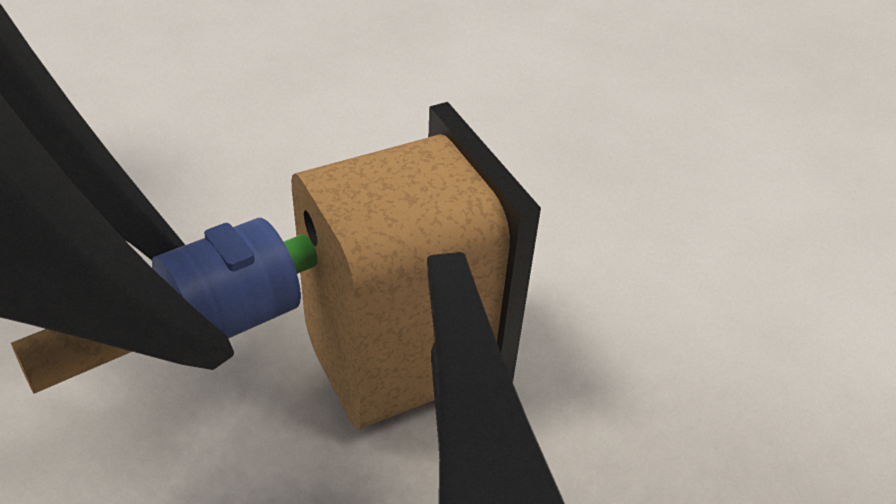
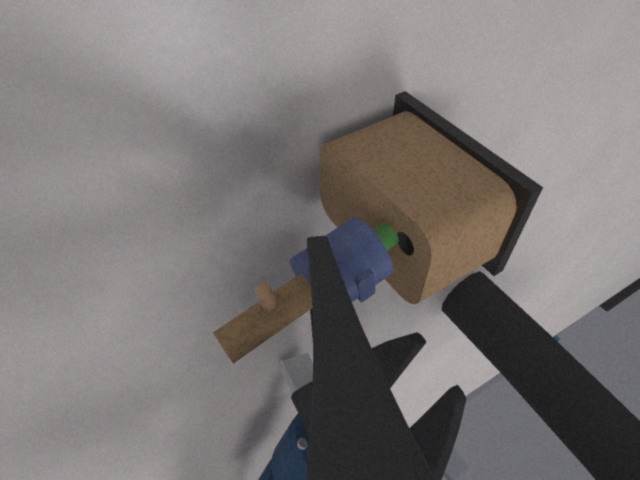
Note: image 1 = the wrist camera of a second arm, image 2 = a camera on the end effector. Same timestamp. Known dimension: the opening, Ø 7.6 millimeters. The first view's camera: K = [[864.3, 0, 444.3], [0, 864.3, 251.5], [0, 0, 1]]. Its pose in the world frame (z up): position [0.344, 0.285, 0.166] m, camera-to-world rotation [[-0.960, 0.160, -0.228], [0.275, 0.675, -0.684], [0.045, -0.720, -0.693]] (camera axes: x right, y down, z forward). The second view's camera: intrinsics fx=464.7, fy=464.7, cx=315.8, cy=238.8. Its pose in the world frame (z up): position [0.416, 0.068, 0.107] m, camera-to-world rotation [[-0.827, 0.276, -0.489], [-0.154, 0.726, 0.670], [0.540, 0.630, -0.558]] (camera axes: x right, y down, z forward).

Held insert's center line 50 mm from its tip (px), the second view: (246, 331)
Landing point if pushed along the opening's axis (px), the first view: (312, 248)
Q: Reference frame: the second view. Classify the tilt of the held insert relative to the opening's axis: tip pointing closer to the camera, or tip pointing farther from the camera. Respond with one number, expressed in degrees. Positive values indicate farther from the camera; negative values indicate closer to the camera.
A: -7.0
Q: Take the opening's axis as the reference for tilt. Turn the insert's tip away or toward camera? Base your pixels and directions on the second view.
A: away
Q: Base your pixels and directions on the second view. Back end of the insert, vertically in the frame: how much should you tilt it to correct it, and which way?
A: 6.6°, up
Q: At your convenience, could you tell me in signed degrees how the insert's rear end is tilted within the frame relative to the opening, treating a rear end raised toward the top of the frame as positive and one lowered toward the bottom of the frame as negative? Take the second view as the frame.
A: -6.6°
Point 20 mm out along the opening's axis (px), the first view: (213, 256)
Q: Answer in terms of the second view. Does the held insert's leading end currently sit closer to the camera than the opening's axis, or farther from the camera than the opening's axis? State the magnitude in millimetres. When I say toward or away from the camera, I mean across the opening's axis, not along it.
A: Farther, 3.1 mm
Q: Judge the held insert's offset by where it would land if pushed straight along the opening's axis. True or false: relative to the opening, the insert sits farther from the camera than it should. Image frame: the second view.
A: True
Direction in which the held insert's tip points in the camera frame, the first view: [0.80, -0.36, 0.48]
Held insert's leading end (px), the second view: (390, 232)
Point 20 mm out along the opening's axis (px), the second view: (348, 274)
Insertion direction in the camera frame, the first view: [0.89, -0.29, 0.36]
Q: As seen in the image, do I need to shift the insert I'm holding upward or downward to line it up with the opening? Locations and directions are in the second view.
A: downward
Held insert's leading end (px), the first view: (309, 249)
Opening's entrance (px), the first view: (310, 228)
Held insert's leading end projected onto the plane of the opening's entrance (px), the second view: (392, 231)
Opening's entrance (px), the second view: (405, 243)
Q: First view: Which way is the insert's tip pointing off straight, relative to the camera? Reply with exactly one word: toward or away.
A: away
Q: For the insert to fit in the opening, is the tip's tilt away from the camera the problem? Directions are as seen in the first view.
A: Yes
